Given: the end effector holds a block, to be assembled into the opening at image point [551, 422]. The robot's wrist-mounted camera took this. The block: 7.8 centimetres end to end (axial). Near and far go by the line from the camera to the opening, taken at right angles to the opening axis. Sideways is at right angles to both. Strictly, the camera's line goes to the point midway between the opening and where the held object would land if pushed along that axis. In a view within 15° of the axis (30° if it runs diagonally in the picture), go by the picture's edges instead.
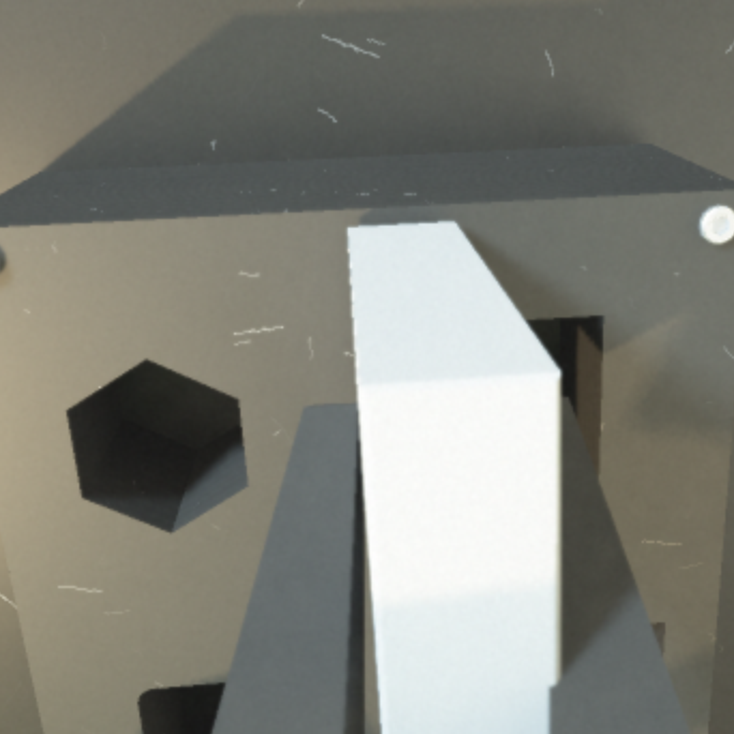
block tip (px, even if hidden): (406, 337)
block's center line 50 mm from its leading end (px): (436, 457)
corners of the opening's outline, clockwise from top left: (500, 321), (603, 315), (598, 514), (502, 522)
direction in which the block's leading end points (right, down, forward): [-0.10, -0.30, 0.95]
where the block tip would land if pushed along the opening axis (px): (405, 333)
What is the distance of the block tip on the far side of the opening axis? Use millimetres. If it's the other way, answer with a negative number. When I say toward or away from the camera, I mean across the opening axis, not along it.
-25.0
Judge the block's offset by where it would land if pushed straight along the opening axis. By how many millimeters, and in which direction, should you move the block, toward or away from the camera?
25.0 mm away from the camera
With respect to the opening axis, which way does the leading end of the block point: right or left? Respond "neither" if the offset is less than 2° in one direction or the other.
neither
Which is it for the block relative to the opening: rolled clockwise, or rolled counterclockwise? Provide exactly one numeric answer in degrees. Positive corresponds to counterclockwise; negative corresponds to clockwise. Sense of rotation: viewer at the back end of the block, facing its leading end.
0
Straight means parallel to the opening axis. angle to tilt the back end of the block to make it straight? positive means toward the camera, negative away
-2°
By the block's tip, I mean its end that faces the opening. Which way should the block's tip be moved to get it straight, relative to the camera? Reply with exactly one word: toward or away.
toward
